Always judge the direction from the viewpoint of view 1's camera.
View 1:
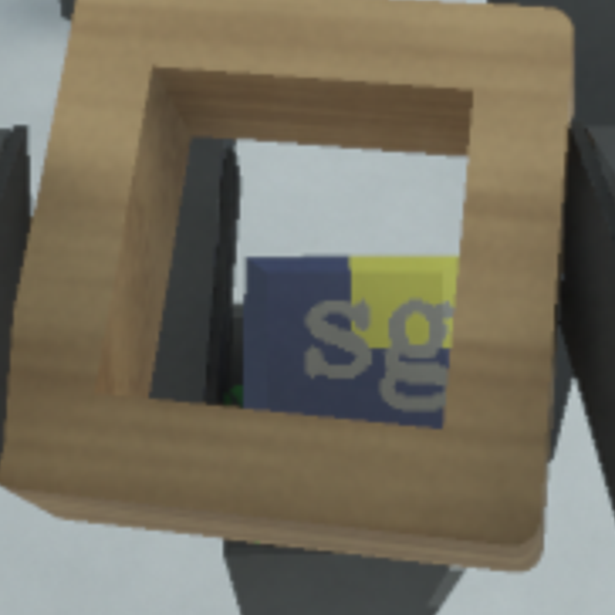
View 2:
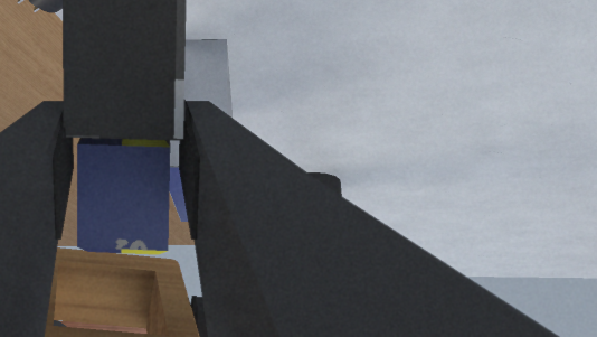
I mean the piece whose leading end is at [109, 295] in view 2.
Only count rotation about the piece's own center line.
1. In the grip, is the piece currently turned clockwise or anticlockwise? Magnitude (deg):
8 degrees clockwise
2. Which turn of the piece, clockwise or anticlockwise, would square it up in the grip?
Anticlockwise
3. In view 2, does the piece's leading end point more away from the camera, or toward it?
Toward
